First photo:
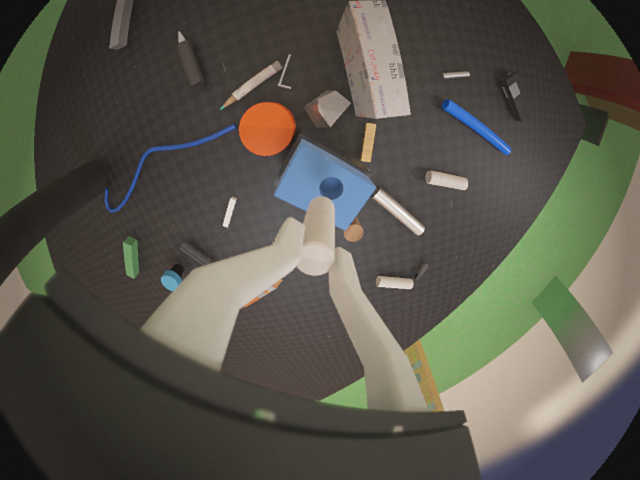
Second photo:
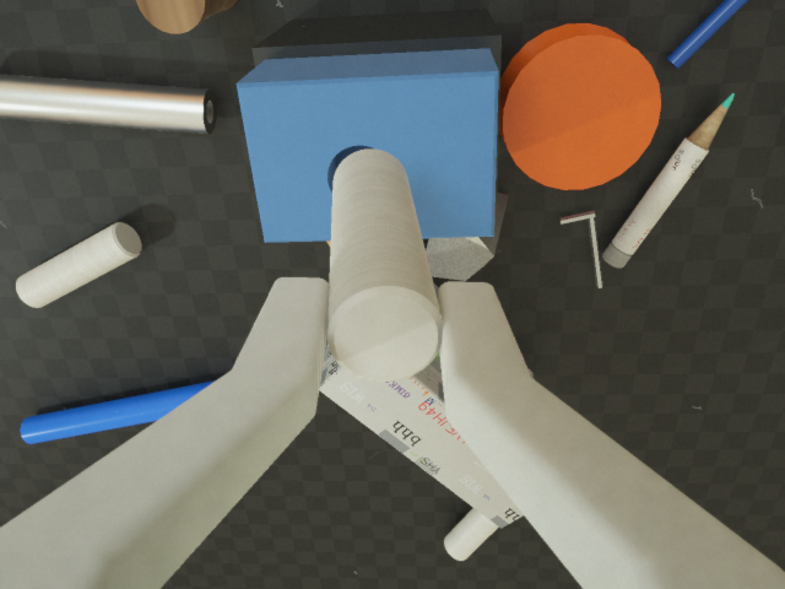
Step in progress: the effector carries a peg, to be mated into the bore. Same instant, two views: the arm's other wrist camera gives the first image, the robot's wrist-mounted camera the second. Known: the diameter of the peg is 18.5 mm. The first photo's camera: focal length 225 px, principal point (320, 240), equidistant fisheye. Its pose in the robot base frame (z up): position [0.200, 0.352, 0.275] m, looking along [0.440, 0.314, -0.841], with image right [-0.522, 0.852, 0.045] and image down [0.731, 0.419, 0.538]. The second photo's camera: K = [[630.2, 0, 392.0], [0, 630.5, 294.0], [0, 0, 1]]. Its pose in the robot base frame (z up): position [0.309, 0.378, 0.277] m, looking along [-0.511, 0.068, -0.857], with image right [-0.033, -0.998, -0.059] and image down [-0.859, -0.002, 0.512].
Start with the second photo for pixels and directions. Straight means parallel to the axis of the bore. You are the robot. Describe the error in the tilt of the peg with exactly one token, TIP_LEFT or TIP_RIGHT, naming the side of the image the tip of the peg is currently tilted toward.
TIP_LEFT
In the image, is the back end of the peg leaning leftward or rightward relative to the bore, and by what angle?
Rightward, 7.1°
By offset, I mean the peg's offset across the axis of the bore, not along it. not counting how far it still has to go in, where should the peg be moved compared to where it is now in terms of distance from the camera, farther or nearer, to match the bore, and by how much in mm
farther, 10.4 mm
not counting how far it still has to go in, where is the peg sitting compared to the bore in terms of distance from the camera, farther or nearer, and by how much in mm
nearer, 10.4 mm
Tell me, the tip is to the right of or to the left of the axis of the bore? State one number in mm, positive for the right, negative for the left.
2.7
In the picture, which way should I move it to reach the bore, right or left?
left
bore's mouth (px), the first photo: (331, 188)
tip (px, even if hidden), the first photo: (321, 208)
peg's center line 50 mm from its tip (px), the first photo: (316, 242)
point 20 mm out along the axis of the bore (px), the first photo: (333, 197)
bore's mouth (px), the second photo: (361, 178)
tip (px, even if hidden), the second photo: (370, 183)
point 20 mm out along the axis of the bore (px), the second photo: (353, 205)
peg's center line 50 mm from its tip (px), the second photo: (380, 285)
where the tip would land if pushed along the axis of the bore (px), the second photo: (379, 148)
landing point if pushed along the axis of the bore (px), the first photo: (319, 194)
